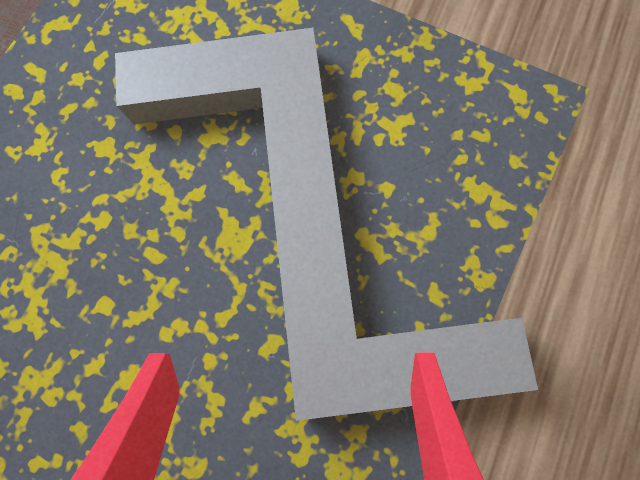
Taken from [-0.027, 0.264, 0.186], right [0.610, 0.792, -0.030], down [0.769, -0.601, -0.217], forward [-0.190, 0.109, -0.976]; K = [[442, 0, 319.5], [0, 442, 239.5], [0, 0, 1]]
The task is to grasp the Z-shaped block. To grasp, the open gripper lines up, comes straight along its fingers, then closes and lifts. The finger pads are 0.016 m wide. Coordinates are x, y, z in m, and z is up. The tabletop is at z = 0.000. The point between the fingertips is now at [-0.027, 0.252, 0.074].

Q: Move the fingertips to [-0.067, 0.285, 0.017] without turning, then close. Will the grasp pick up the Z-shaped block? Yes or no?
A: Yes

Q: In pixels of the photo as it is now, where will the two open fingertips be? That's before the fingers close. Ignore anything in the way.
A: [240, 224] and [386, 223]
